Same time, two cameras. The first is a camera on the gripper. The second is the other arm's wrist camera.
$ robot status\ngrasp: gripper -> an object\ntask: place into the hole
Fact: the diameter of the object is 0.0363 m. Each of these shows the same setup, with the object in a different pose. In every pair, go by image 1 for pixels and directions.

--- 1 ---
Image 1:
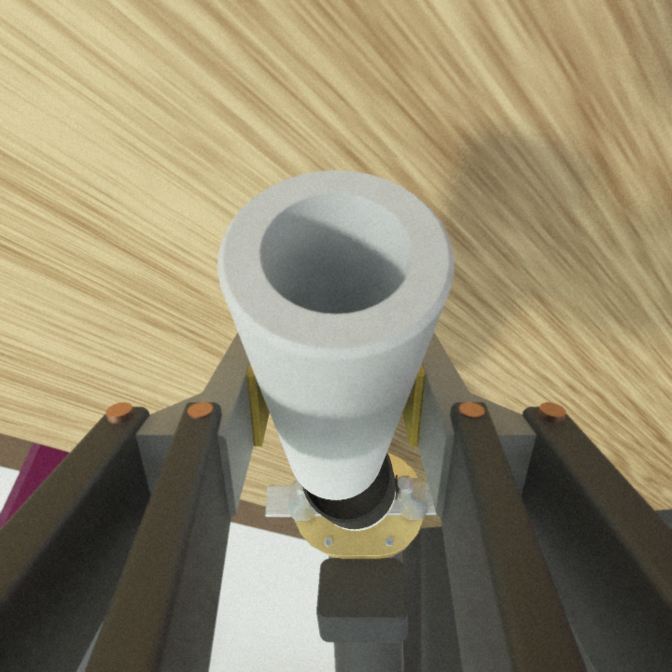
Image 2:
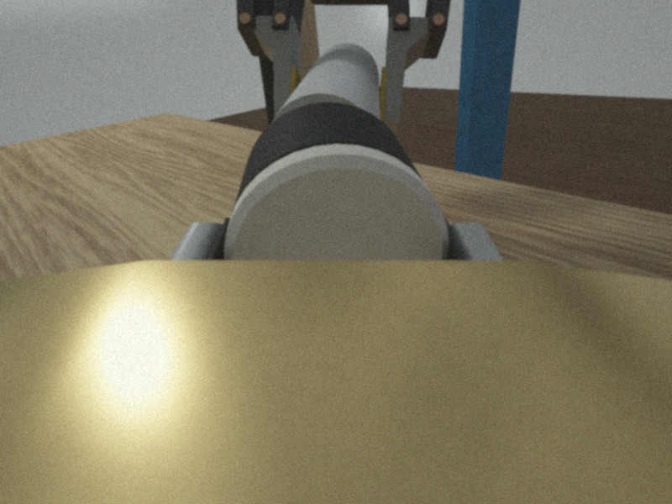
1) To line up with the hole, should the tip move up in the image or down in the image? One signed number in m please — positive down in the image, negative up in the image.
0.0025
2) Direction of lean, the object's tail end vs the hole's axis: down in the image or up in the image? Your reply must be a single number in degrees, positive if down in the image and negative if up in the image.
0
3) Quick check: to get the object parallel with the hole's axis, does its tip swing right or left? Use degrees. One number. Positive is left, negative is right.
-9
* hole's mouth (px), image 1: (346, 473)
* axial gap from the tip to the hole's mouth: 0.0298 m

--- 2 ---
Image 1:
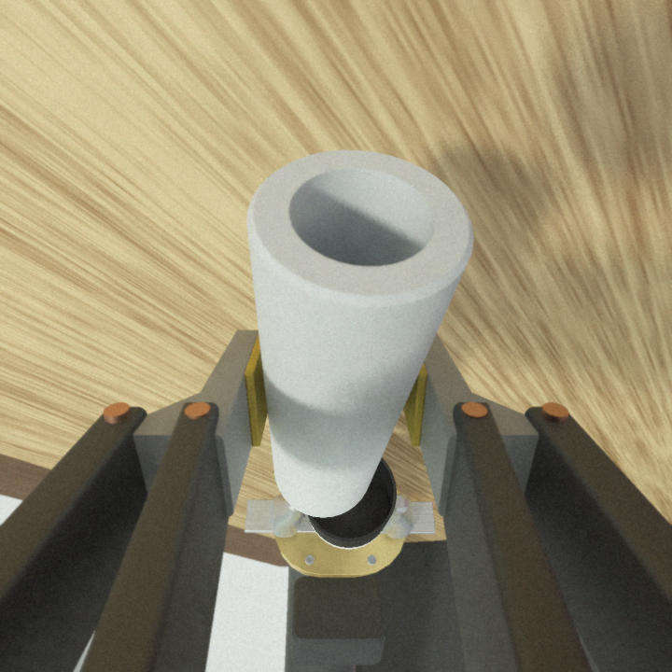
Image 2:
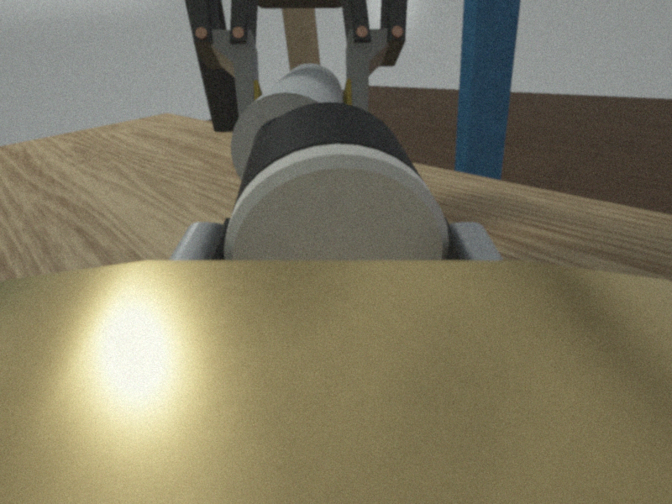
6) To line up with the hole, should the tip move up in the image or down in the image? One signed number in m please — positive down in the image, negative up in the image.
0.0025
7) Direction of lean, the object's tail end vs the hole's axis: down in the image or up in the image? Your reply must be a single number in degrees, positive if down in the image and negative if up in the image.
-5
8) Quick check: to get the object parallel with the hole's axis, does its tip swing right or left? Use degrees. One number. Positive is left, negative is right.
-5
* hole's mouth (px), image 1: (349, 490)
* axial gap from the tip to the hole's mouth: 0.0303 m
